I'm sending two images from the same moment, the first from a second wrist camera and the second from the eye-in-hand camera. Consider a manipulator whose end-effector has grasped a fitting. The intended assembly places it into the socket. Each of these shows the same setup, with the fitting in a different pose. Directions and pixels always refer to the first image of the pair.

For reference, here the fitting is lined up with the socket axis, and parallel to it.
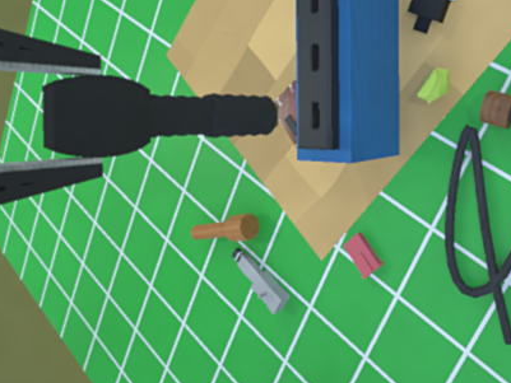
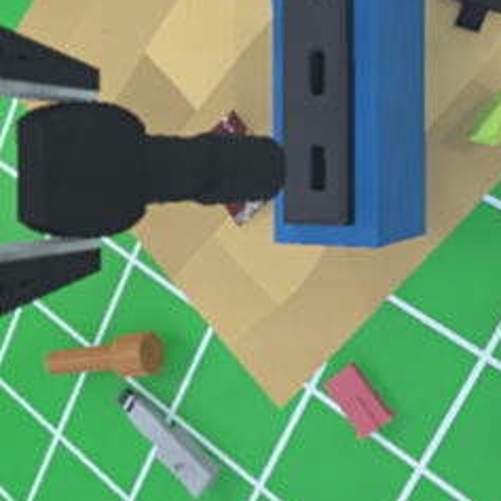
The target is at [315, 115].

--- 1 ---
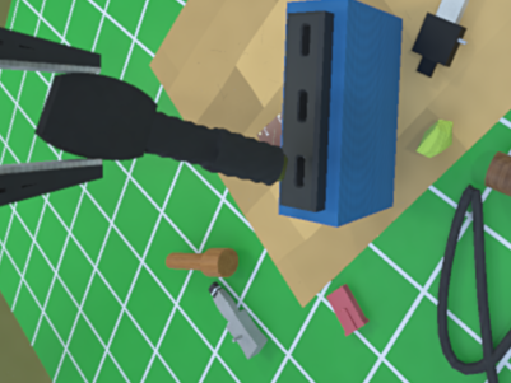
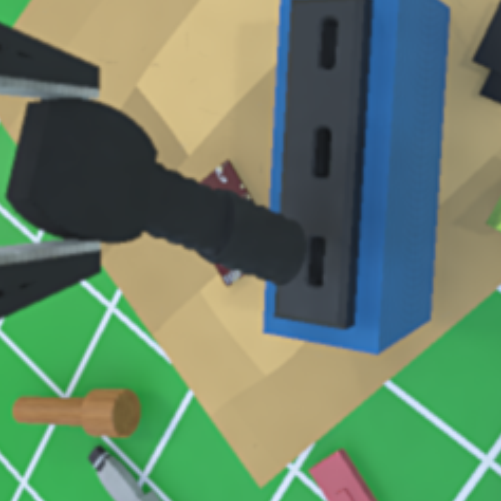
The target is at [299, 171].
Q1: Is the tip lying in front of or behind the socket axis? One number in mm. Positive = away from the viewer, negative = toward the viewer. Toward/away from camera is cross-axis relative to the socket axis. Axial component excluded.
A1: 2.0

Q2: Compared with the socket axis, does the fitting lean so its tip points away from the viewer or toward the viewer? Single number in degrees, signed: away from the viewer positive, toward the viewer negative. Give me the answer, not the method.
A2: -3

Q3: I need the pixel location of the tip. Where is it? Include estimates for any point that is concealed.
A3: [284, 168]

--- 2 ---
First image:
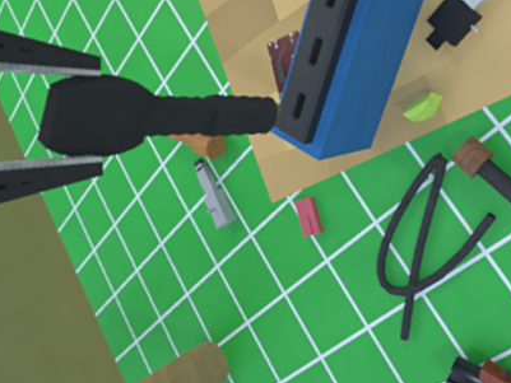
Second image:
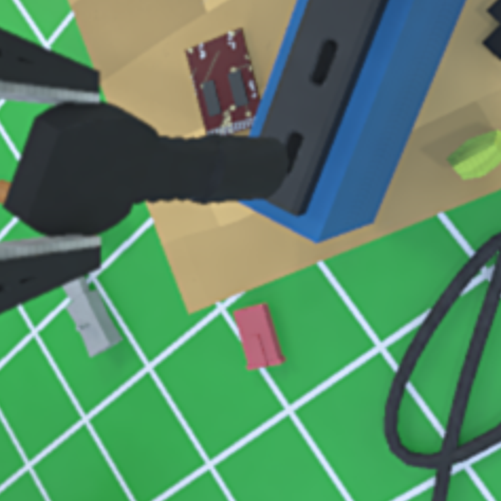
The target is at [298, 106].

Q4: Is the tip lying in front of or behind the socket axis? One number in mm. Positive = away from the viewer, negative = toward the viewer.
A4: -7.7

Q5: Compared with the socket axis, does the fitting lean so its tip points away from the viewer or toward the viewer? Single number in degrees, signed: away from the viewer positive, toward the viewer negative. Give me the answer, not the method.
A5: 0

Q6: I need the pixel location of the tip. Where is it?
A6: [276, 115]

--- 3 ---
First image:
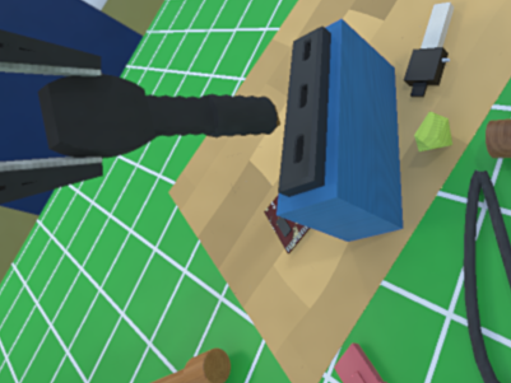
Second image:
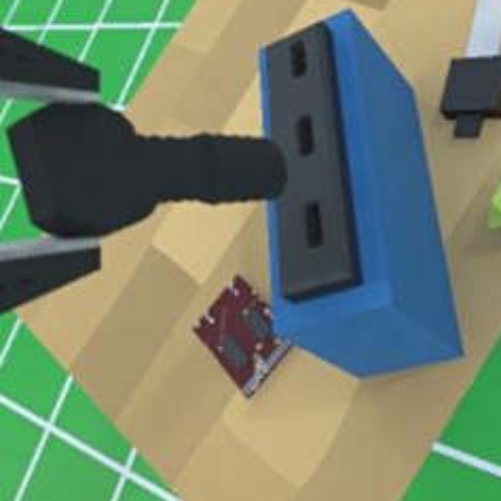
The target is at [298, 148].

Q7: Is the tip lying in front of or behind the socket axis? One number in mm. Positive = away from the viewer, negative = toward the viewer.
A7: 11.7

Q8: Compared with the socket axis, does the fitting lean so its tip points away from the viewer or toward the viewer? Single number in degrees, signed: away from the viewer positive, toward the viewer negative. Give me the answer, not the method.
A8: 17

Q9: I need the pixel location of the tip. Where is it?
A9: [276, 115]
